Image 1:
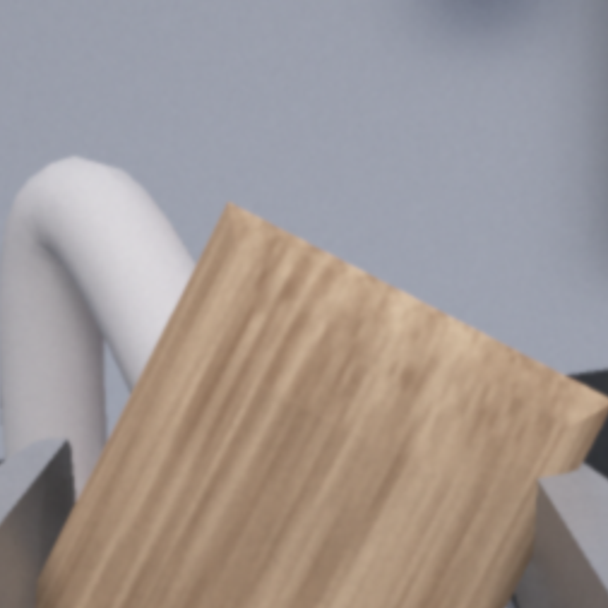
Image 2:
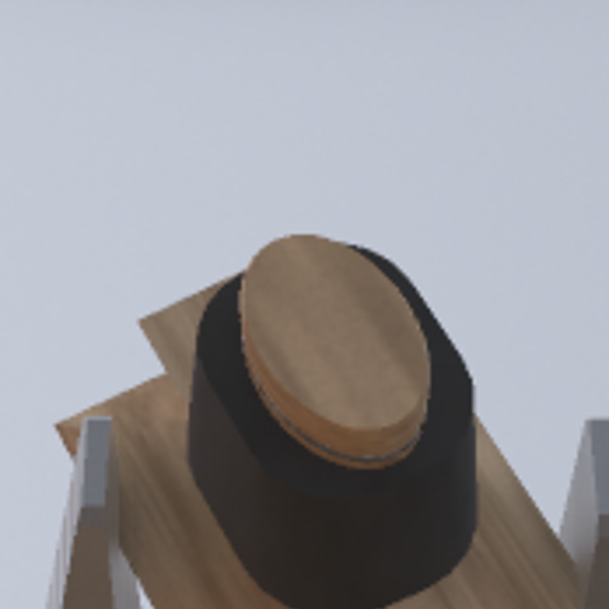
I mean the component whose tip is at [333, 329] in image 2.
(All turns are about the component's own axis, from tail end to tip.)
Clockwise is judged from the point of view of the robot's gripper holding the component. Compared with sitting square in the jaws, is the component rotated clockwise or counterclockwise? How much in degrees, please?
Clockwise, 28°

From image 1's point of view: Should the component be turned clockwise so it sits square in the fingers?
No

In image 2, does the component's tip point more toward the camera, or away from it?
Toward

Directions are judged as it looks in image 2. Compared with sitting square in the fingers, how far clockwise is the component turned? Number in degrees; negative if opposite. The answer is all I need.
-28
